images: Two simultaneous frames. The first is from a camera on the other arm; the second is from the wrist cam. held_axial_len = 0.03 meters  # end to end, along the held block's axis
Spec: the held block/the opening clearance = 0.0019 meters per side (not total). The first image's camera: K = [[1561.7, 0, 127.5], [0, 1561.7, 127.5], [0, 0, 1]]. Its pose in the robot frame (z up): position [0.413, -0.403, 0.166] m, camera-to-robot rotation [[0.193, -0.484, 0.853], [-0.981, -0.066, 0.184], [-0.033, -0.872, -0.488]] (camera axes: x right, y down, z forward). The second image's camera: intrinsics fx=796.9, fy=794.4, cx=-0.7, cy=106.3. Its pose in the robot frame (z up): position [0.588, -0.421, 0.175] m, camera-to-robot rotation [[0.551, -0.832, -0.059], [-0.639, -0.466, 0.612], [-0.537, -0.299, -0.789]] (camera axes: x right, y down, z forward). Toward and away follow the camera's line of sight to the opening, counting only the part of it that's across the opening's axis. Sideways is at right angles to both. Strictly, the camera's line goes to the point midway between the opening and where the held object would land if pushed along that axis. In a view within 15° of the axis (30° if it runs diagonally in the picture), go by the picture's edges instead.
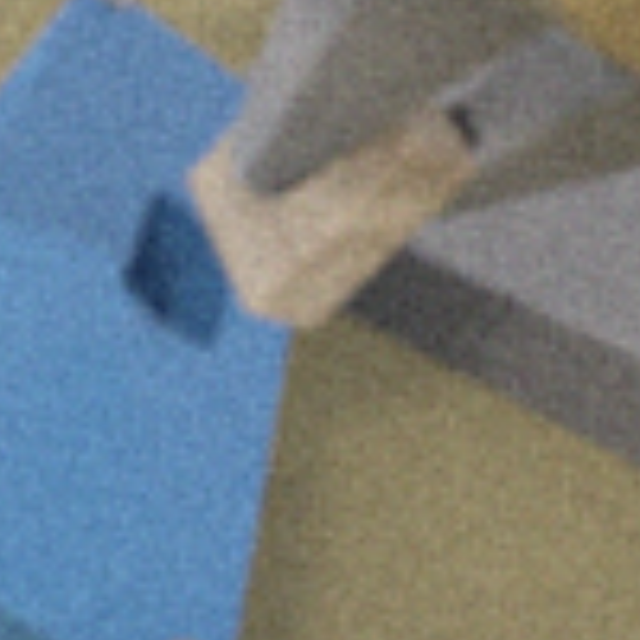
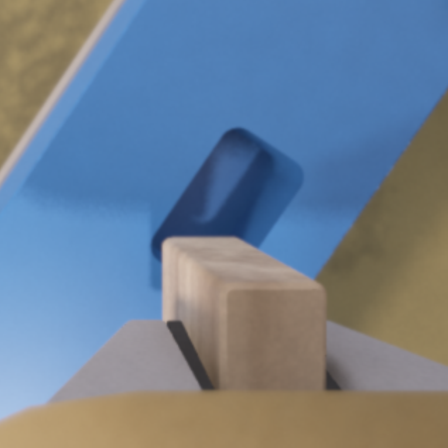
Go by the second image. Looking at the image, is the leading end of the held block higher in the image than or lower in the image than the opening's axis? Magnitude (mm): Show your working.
Leading end at (201, 313), opening at (226, 211)
Gap along the axis ≈ 16.5 mm
Pushed straight in, it lands at (179, 283)
Its miss has a component of 71.9 px toward the bottom of the picture
Scale that way ≈ 5.93 px/mm
Offset = 71.9 / 5.93 = 12.1 mm
Final answer: 12.1 mm lower
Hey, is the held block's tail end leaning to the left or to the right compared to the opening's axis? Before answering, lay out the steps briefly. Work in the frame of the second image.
Leading end at (201, 313)
20 mm back along its center line: (245, 357)
If it were straight, that would be at (237, 364)
The difference has a component of 8.1 px to the right
At about 8.32 px/mm, that's 8.1 / 8.32 = 1.0 mm
Its tail end leans asin(1.0 / 20) = 3° that way, so its leading end points to the left
Final answer: right
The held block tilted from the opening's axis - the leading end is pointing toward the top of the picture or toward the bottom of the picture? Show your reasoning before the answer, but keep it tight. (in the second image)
Leading end at (201, 313)
20 mm back along its center line: (245, 357)
If it were straight, that would be at (237, 364)
The difference has a component of 6.6 px toward the top of the picture
At about 8.08 px/mm, that's 6.6 / 8.08 = 0.8 mm
Its tail end leans asin(0.8 / 20) = 2° that way, so its leading end points toward the bottom of the picture
Final answer: down
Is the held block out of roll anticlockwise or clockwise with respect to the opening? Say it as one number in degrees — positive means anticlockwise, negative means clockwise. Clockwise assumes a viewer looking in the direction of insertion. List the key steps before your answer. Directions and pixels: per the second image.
Across its leading end, its midline runs from (165, 313) to (237, 313)
Matched to the opening, that would run from (171, 293) to (231, 333)
So it's rolled about 33° anticlockwise
Final answer: 33
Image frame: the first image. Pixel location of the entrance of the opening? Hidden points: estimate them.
(183, 267)
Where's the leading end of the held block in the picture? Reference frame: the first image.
(245, 253)
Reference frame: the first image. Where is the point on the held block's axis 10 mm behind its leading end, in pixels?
(298, 200)
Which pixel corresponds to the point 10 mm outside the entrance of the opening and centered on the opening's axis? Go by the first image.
(227, 221)
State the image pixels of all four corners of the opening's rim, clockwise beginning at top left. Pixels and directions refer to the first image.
(154, 183), (240, 246), (213, 358), (118, 289)
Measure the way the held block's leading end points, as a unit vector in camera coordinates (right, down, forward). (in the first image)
[-0.60, 0.67, 0.44]
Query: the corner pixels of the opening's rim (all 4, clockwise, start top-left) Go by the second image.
(232, 119), (311, 171), (220, 302), (142, 251)
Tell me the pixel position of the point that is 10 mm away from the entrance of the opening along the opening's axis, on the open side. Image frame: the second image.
(243, 223)
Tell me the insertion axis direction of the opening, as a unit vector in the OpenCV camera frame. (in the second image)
[0.03, -0.05, 1.00]
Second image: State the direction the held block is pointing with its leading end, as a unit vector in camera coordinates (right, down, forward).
[-0.02, -0.01, 1.00]
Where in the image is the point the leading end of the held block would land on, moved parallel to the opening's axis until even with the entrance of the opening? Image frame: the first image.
(166, 331)
